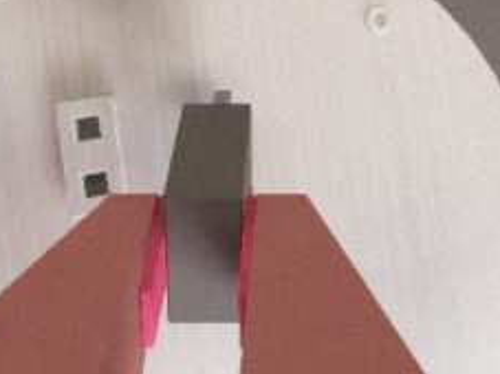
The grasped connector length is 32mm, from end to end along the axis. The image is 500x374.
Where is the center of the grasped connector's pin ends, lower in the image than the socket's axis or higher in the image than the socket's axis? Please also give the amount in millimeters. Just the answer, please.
higher, 5 mm
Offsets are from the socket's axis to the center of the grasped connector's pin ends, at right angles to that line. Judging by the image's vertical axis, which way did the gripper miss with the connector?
Up
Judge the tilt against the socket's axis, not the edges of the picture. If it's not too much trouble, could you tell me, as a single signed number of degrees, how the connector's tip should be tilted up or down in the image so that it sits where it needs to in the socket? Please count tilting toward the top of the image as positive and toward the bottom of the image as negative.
-19°
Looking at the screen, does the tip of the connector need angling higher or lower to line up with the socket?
Lower
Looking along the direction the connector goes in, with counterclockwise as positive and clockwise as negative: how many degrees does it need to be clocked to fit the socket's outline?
7°
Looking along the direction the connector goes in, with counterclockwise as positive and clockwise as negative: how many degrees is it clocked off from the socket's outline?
-7°
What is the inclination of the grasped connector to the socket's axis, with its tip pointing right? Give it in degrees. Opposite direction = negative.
8
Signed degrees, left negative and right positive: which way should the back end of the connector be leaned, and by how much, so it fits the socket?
+8°
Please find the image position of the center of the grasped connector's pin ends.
(223, 123)
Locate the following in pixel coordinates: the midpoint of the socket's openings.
(91, 157)
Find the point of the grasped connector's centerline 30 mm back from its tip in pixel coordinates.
(206, 248)
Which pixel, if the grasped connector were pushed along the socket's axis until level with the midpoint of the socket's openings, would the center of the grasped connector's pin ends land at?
(222, 121)
